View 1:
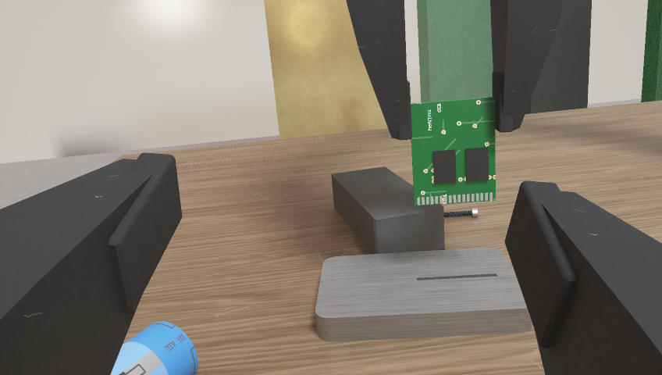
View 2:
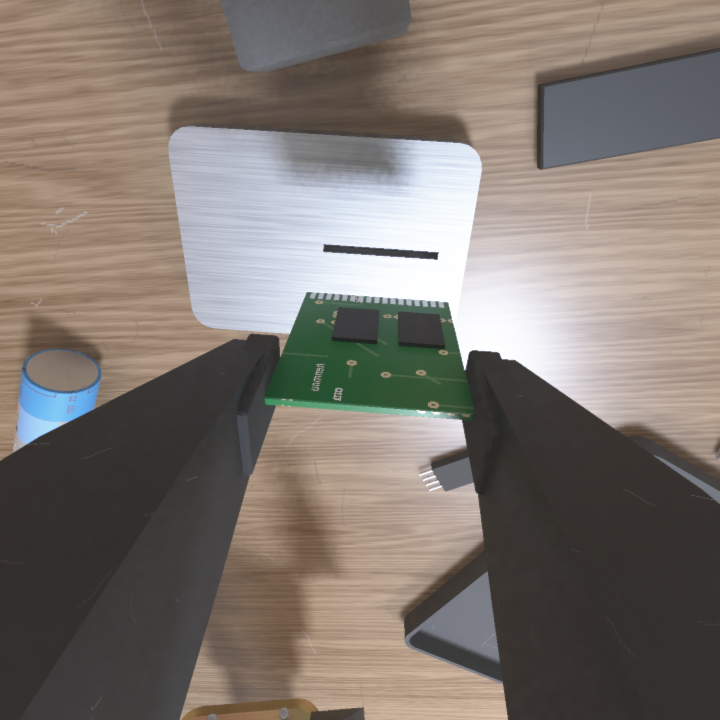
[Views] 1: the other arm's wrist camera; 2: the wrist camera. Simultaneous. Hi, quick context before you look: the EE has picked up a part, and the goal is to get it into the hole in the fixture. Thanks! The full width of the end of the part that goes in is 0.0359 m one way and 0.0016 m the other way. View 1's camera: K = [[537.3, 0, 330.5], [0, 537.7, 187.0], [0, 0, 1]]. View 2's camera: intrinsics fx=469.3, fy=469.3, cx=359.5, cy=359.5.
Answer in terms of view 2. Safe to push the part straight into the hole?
Yes. It's lined up and straight, so guide it straight in.

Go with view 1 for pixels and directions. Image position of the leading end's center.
(454, 202)

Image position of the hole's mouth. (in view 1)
(456, 277)

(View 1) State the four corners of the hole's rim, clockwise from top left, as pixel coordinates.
(416, 278), (495, 273), (497, 276), (417, 280)

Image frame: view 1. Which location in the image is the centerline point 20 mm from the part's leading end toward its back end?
(453, 159)

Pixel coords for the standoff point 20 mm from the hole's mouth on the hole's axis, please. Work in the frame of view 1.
(455, 237)

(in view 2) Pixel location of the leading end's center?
(377, 299)

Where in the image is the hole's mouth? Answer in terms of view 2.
(380, 252)

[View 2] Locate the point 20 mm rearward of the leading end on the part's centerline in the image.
(374, 336)

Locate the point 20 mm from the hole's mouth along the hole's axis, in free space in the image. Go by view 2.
(378, 274)

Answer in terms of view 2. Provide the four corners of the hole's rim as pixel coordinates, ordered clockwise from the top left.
(323, 244), (439, 251), (437, 260), (323, 252)

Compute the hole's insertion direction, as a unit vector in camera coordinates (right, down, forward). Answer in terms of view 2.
[0.06, -0.52, 0.85]

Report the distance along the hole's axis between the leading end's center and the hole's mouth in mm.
36.6 mm

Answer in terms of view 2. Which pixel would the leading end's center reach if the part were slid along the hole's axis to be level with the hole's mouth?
(380, 252)

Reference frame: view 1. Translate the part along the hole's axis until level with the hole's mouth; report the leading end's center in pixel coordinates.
(456, 277)
